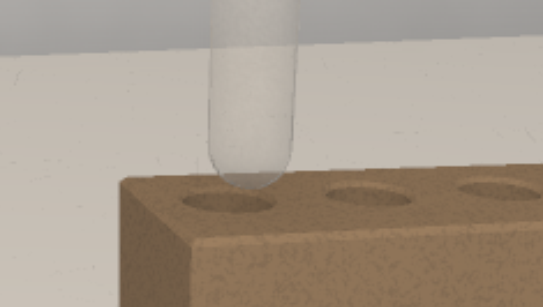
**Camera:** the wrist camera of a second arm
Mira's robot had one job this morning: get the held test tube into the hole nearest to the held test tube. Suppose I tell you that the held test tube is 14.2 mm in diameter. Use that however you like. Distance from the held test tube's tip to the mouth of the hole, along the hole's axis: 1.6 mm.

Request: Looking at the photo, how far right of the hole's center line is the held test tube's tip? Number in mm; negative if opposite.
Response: 3.4
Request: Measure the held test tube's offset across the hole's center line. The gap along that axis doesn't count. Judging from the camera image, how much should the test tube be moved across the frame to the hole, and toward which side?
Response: 3.4 mm toward the left
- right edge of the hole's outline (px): [271, 201]
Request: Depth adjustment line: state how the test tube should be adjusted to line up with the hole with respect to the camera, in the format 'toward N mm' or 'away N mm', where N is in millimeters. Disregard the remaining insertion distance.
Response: toward 2.7 mm
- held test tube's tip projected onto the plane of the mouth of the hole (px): [247, 196]
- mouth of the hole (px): [227, 199]
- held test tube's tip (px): [248, 186]
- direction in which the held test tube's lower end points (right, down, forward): [-0.08, 0.89, 0.46]
